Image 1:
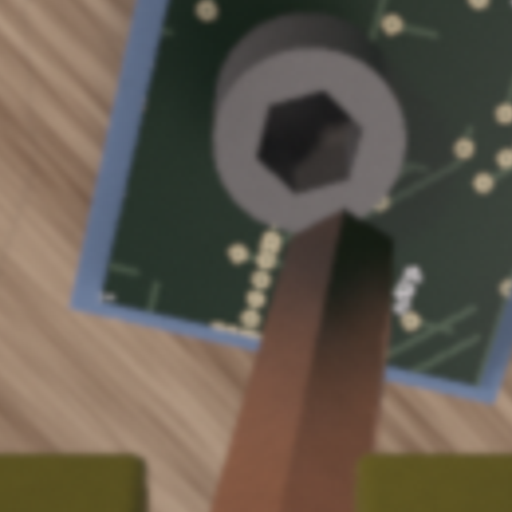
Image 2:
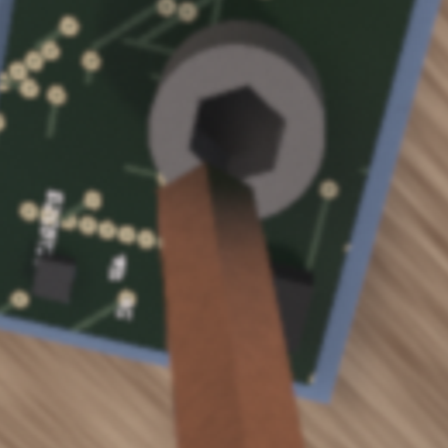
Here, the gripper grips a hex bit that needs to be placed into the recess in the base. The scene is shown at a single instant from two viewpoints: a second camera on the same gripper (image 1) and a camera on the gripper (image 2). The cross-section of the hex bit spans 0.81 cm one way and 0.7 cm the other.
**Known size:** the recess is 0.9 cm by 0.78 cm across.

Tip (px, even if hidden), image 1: [342, 264]
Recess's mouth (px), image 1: [309, 142]
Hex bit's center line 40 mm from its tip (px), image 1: [301, 477]
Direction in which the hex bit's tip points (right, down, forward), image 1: [0.09, -0.36, 0.93]
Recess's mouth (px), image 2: [237, 135]
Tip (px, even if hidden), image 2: [205, 211]
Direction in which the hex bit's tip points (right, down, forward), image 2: [-0.09, -0.57, 0.82]
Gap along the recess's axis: 24.6 mm
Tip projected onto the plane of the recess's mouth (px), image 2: [217, 129]
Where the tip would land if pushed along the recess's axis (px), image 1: [330, 149]
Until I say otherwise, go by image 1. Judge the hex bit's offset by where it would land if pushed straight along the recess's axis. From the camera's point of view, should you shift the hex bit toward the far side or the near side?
The near side
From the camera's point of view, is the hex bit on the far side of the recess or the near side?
The far side
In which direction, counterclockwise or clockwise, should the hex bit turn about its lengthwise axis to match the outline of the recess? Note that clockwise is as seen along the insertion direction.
Clockwise
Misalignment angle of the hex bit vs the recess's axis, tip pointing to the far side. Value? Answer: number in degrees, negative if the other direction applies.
6.8
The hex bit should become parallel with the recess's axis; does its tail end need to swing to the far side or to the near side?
Far side
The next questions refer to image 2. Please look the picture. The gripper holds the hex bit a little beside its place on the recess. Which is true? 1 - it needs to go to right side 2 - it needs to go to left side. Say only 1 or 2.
1
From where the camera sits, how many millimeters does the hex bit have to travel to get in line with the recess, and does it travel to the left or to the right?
1.7 mm, to the right
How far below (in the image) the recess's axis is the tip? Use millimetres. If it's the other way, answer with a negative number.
-0.5
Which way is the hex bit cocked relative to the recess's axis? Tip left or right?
Left
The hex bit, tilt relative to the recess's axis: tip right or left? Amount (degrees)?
Left, 5.3°
